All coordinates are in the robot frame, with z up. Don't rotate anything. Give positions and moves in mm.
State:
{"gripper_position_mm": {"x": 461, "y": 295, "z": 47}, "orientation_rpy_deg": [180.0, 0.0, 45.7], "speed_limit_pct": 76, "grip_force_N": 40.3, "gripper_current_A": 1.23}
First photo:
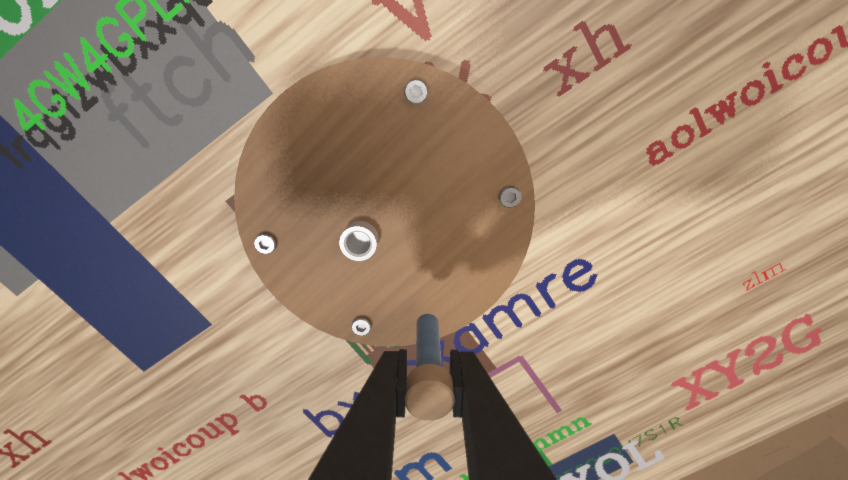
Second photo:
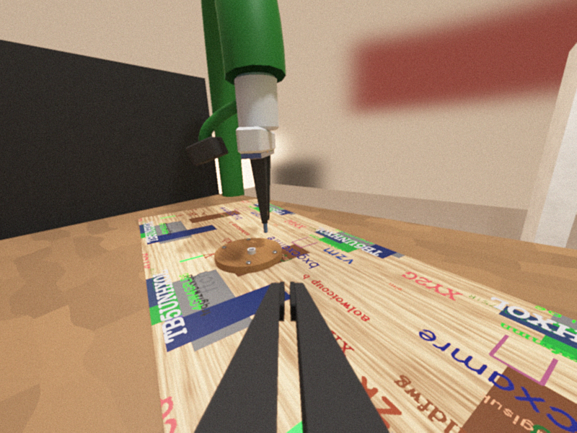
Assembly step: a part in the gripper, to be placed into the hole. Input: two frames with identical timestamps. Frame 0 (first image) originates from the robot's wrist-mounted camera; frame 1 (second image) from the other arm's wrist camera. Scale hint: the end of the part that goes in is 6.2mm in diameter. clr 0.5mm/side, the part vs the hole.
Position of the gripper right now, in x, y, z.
{"x": 461, "y": 295, "z": 47}
